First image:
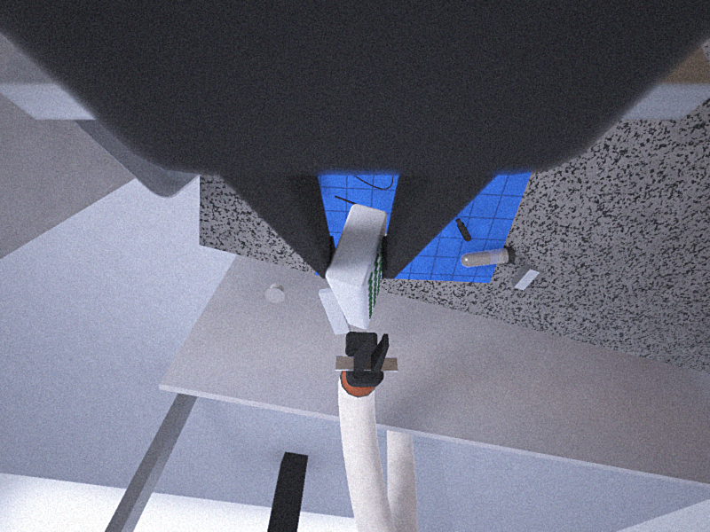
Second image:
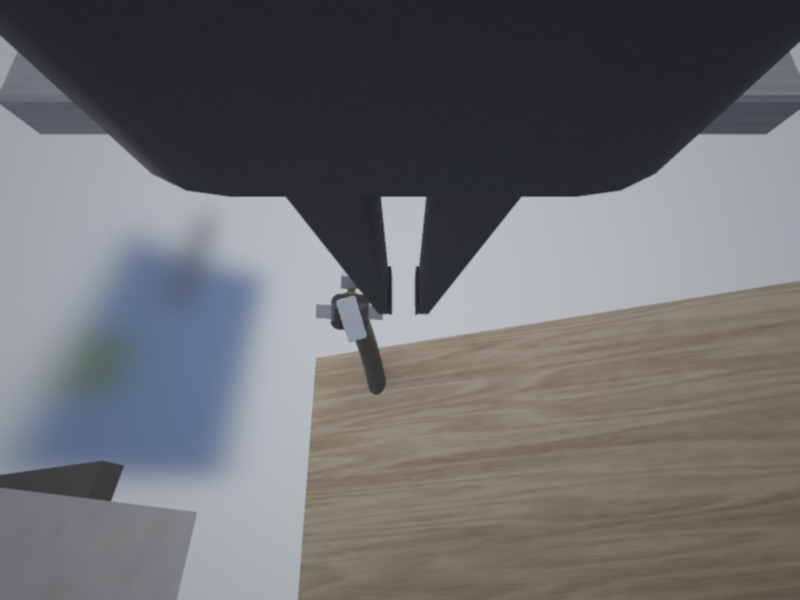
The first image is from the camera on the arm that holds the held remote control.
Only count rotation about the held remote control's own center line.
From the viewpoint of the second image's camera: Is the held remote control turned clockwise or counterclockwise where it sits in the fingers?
counterclockwise
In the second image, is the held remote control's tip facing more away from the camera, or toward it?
toward
